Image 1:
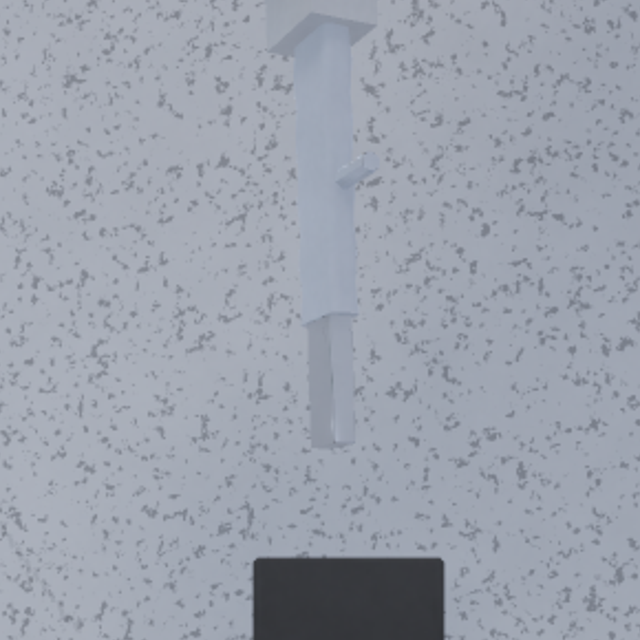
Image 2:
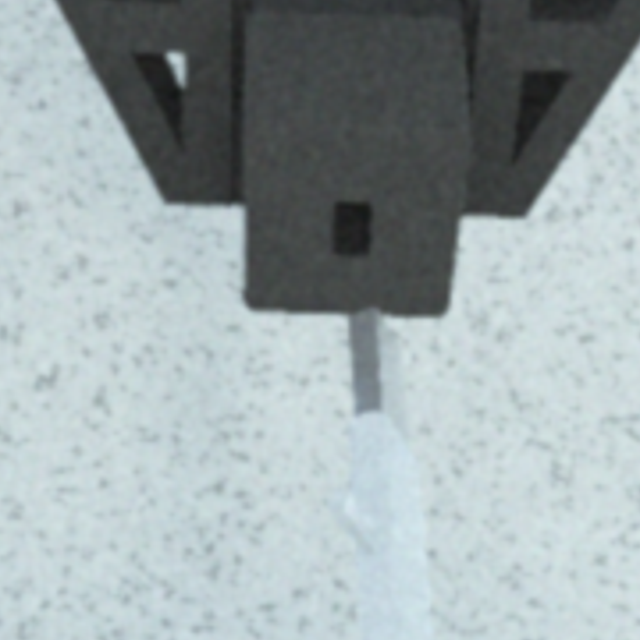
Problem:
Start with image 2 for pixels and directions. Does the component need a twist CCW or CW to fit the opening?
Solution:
It needs a 28.2° twist CW.

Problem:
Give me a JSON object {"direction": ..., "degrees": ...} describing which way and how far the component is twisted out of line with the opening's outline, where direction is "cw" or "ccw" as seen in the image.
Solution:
{"direction": "ccw", "degrees": 28.2}

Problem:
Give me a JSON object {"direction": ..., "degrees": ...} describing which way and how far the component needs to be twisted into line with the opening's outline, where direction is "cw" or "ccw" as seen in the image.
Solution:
{"direction": "cw", "degrees": 28.2}

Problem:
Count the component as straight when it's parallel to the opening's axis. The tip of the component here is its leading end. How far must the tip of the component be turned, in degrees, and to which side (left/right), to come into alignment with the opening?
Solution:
1.9 degrees, right

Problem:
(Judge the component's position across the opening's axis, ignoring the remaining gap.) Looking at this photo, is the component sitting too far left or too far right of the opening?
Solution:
It's sitting too far right.

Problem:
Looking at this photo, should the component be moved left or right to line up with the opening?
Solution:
It should be moved left.
